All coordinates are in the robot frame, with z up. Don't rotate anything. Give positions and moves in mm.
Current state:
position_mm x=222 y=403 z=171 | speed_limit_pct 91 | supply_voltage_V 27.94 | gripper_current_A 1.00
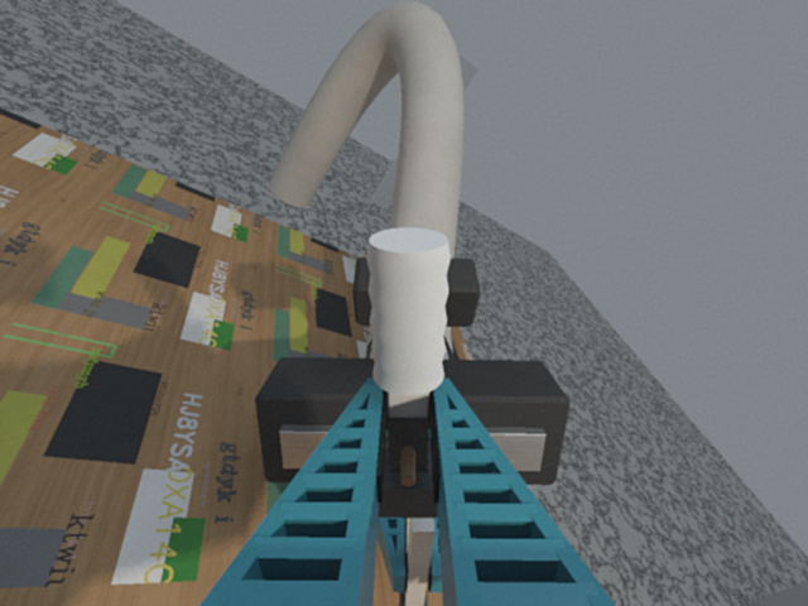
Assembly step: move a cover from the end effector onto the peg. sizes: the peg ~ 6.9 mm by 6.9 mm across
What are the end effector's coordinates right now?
x=222 y=403 z=171
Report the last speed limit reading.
91%
